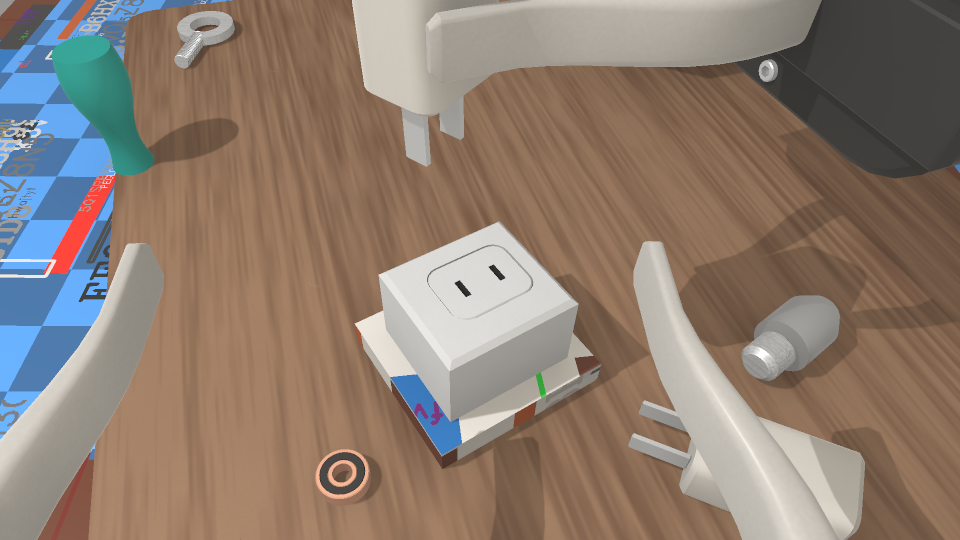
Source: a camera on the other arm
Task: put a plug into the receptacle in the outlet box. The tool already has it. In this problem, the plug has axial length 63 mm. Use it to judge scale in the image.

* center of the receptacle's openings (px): [480, 280]
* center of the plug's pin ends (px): [435, 147]
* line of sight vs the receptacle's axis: 41°
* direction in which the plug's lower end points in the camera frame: [0.01, 0.65, 0.76]
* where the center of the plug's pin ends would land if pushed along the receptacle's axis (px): [440, 298]
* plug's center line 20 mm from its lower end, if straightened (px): [433, 73]

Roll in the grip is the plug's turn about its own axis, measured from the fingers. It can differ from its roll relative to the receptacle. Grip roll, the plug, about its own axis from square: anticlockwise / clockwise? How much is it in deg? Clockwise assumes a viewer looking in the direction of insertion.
32° anticlockwise

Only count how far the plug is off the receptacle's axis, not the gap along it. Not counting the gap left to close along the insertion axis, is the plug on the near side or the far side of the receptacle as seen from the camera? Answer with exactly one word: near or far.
near

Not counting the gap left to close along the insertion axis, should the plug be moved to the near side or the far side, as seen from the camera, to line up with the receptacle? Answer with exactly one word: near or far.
far

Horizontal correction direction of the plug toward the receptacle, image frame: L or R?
R

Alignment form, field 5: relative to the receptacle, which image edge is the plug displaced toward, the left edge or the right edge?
Left edge

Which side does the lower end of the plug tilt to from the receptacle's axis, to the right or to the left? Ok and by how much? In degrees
1° right

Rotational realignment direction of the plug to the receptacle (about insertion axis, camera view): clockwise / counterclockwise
clockwise

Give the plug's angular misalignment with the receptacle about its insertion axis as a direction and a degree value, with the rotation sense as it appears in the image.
anticlockwise 20 deg
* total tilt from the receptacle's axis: 1°
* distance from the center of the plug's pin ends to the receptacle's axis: 14.1 mm
